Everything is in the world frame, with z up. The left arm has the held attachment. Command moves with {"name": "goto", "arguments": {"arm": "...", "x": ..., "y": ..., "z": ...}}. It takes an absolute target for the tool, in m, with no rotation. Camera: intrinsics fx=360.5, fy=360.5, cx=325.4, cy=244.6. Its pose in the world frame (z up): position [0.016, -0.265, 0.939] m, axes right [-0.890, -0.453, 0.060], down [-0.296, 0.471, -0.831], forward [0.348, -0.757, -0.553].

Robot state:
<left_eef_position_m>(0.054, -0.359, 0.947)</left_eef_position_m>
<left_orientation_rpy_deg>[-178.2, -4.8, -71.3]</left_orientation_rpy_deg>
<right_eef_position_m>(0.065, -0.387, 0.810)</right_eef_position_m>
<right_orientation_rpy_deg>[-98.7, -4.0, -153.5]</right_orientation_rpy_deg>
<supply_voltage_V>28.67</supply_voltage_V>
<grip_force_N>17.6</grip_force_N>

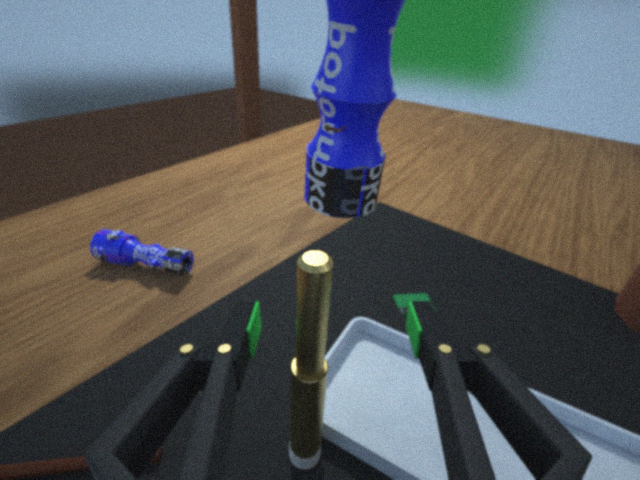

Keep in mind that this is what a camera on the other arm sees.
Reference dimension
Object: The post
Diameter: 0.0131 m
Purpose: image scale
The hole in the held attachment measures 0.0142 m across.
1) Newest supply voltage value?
28.67 V
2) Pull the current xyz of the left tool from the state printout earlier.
(0.054, -0.359, 0.947)
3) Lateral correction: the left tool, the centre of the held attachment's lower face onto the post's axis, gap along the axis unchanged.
{"name": "goto", "arguments": {"arm": "left", "x": 0.061, "y": -0.357, "z": 0.947}}
